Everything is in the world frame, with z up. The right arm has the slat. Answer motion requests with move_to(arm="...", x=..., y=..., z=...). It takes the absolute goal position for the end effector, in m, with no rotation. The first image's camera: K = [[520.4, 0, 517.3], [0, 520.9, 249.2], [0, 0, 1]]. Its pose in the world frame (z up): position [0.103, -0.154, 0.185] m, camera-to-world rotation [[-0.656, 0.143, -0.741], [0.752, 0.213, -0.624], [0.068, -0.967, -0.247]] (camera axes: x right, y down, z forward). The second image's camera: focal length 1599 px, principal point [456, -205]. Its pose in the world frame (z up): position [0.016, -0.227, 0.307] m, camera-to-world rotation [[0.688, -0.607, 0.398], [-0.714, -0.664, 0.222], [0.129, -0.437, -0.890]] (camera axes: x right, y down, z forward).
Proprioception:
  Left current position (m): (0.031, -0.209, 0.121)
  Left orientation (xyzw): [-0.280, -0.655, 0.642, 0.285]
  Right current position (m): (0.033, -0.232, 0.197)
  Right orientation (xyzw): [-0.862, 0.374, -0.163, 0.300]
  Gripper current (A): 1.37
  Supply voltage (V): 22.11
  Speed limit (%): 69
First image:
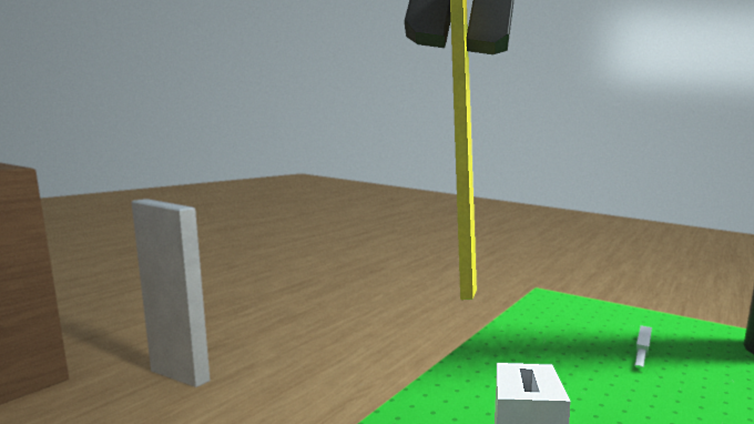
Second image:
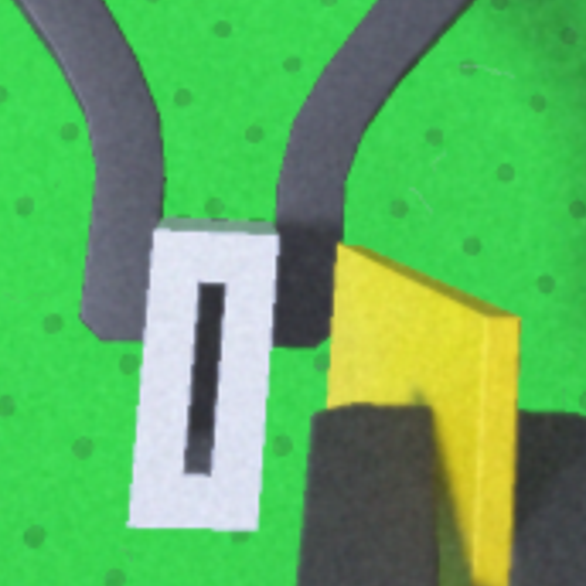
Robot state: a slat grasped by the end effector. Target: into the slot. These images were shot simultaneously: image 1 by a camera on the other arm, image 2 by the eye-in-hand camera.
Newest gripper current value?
1.37 A
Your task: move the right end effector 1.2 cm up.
move_to(arm="right", x=0.033, y=-0.232, z=0.209)
